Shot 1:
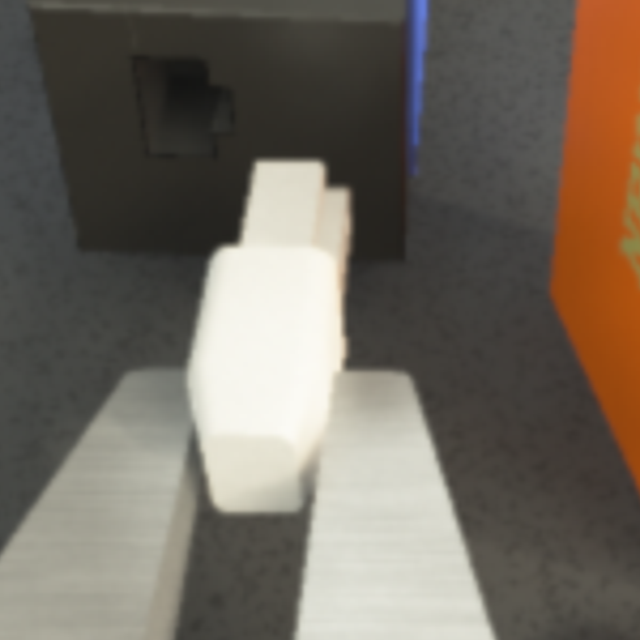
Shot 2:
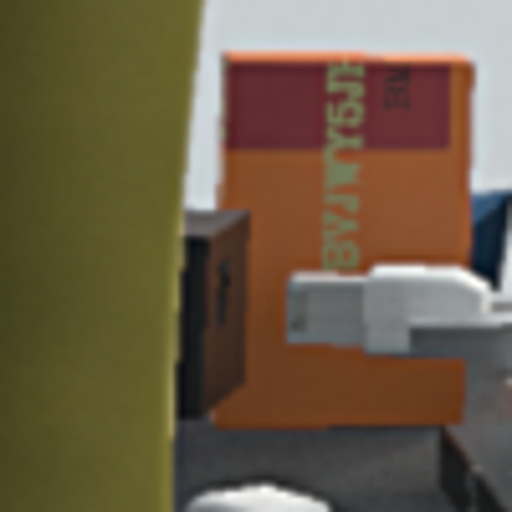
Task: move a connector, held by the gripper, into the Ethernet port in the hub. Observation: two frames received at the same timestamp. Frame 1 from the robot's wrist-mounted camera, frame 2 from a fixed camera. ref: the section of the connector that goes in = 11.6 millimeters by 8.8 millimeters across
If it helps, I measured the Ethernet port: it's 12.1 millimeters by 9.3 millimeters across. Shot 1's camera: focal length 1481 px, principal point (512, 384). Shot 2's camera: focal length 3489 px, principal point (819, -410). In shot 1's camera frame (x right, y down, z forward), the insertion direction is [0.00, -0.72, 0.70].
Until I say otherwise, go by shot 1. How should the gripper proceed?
Move the connector 14.0 mm left and 1.1 mm closer to the camera. Then push it straight in.
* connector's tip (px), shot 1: (295, 206)
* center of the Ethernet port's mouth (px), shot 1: (175, 108)
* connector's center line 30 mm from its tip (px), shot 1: (262, 418)
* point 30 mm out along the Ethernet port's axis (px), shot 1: (125, 300)
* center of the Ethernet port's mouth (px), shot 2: (222, 292)
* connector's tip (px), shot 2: (289, 308)
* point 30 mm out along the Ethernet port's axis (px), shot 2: (385, 298)
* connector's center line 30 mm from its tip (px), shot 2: (449, 313)
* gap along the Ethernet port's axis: 10.0 mm
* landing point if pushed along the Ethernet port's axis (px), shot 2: (236, 306)
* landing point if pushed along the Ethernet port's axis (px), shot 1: (304, 147)
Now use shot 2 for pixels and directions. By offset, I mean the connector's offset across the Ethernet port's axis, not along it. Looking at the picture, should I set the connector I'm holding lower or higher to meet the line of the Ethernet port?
higher
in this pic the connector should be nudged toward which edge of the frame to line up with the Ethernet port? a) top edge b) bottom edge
a
